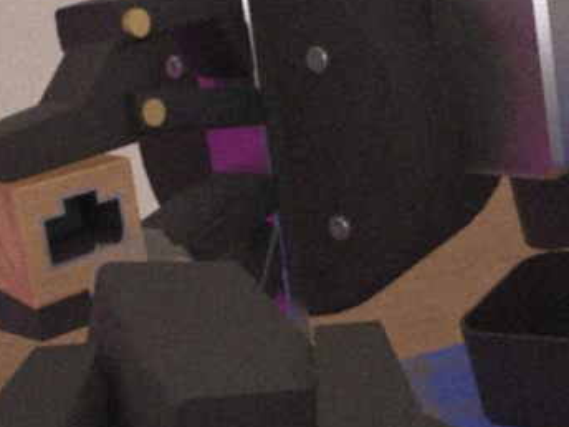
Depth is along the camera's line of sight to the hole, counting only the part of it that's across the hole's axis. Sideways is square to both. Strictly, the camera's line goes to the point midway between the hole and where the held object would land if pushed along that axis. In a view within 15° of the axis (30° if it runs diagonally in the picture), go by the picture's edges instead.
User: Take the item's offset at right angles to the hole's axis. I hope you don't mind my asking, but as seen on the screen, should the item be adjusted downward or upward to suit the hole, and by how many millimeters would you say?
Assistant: Upward, 2.4 mm
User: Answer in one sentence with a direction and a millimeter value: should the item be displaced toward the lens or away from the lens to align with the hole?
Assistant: It should be displaced 1.5 mm toward the lens.
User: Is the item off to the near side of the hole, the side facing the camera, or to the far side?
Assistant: far
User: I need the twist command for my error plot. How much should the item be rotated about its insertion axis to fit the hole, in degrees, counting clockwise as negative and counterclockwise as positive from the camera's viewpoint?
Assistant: 15°
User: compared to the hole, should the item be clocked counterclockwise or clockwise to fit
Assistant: counterclockwise
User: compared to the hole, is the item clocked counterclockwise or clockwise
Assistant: clockwise
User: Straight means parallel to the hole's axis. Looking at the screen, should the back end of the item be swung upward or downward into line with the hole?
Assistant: upward
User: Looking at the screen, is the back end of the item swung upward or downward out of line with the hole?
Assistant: downward
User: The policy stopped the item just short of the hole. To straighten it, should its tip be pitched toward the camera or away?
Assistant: Its tip should be pitched toward the camera.
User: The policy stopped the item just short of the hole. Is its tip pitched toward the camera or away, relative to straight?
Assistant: Its tip is pitched away from the camera.
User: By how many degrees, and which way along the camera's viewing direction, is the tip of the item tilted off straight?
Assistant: 11° away from the camera
